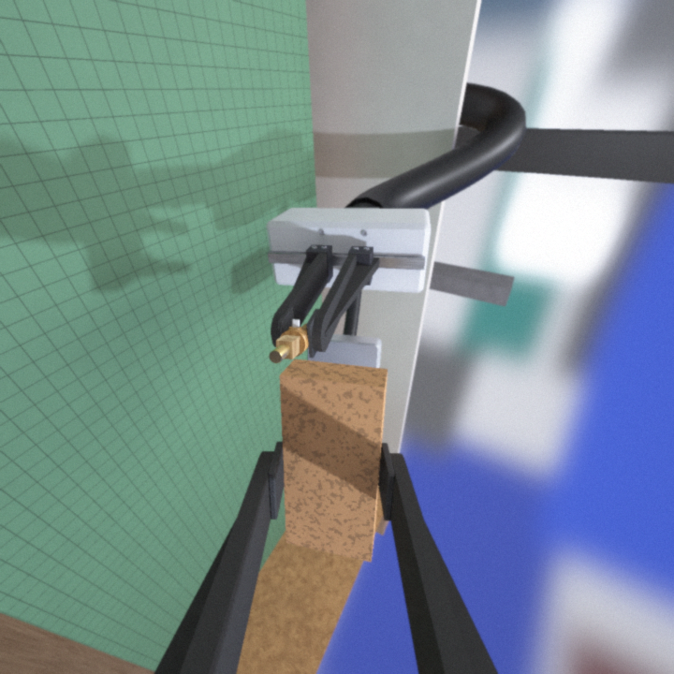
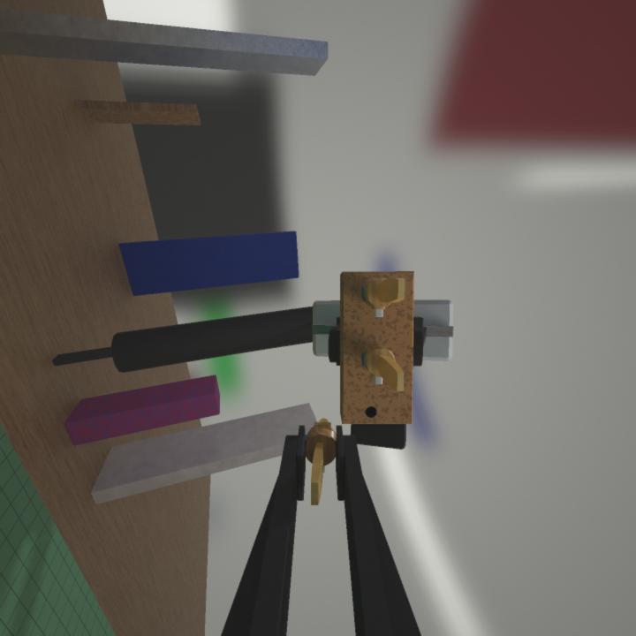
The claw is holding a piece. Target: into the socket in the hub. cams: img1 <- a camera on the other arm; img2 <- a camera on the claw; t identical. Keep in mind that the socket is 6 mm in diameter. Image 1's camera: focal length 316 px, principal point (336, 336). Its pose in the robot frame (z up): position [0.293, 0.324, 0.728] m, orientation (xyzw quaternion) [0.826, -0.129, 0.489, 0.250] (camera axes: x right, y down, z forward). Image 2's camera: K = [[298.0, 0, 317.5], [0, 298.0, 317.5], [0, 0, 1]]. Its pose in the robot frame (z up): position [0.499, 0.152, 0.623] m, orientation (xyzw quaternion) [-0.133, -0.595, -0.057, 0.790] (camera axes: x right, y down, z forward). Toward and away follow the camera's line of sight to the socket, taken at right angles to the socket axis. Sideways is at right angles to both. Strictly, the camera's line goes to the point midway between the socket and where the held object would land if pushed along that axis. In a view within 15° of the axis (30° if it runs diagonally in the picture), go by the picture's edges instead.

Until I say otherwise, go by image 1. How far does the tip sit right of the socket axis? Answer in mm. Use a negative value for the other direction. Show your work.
Tip at (275, 357), socket at (331, 377)
Gap along the axis ≈ 2.7 mm
Pushed straight in, it lands at (272, 359)
Its miss has a component of 57.5 px left
Scale that way ≈ 2.52 px/mm
Offset = 57.5 / 2.52 = 22.8 mm
Answer: -22.8
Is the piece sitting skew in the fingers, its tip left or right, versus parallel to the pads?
Right
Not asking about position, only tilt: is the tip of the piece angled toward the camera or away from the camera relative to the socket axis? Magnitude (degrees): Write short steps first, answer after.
Tip at (275, 357)
30 mm back along its center line: (296, 340)
If it were straight, that would be at (299, 335)
The difference has a component of 6.0 px away from the camera
At about 1.8 px/mm, that's 6.0 / 1.8 = 3.3 mm
Its back end leans asin(3.3 / 30) = 6° that way, so its tip points toward the camera
Answer: Toward, 6°
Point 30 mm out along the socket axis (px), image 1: (345, 351)
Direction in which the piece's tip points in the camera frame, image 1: [-0.16, 0.22, -0.96]
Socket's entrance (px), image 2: (371, 412)
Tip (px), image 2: (323, 423)
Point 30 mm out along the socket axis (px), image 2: (383, 438)
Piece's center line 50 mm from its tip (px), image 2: (318, 467)
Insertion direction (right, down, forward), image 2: [0.01, -0.05, 1.00]
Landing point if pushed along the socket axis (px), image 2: (323, 421)
